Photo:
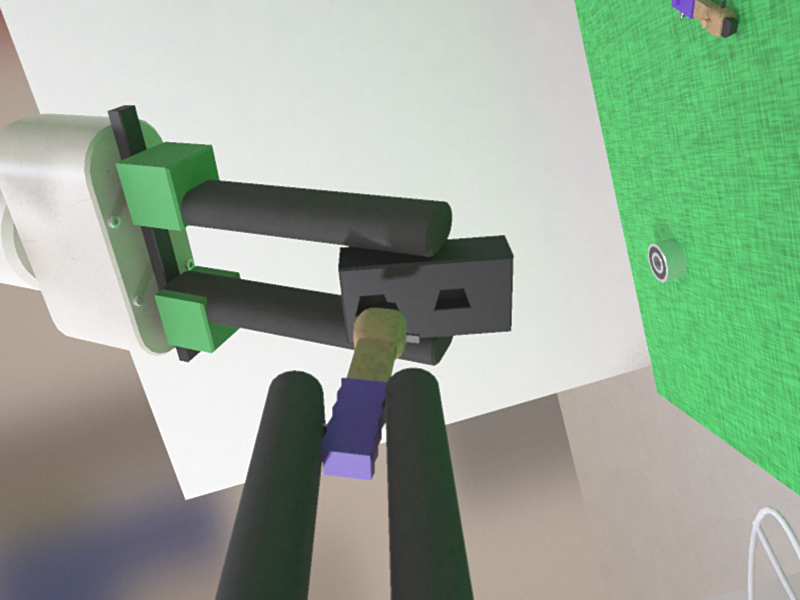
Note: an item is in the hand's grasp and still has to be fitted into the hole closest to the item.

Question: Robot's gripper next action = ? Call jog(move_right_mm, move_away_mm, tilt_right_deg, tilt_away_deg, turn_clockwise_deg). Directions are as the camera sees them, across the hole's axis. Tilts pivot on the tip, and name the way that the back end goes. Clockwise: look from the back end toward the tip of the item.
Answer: jog(-4.4, 3.9, 11, -7, -4)
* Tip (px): (387, 307)
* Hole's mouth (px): (373, 305)
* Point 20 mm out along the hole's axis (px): (373, 340)
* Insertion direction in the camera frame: [-0.04, -0.50, 0.87]
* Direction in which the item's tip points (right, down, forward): [0.15, -0.59, 0.79]
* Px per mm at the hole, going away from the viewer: 2.7
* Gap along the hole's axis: 8 mm
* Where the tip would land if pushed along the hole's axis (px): (386, 294)
